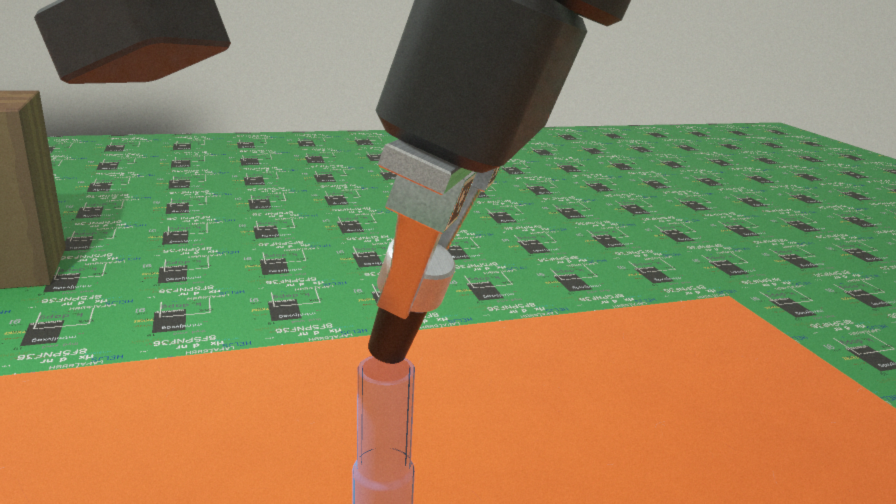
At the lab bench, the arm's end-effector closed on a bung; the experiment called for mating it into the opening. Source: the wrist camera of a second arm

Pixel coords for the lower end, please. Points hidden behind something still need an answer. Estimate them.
(387, 349)

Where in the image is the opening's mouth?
(386, 368)

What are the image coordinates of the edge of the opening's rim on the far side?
(386, 355)

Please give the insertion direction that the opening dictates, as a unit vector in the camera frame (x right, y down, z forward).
[-0.06, 0.92, 0.39]

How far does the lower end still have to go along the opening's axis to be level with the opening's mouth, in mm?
8.0 mm

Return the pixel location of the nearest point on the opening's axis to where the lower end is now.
(386, 349)

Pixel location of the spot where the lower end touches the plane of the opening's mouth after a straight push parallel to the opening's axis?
(386, 368)

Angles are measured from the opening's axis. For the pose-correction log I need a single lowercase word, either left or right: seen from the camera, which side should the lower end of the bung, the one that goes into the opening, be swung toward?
right

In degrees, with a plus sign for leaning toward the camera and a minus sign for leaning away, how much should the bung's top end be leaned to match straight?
-11°

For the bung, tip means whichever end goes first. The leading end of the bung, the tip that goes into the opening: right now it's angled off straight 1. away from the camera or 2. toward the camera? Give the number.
1

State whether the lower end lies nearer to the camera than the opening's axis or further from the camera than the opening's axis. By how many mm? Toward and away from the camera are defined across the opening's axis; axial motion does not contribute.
0.1 mm nearer
